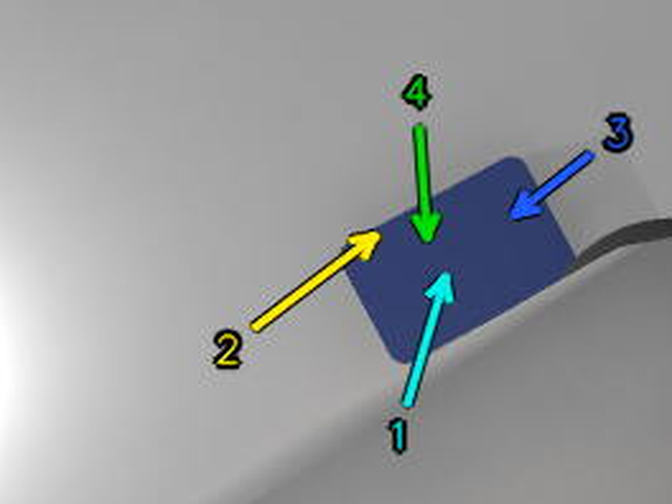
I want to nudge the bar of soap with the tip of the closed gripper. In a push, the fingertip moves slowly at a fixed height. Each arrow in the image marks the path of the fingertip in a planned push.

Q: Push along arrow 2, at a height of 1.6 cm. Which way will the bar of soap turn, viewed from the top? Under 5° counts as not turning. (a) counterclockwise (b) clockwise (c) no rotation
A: b
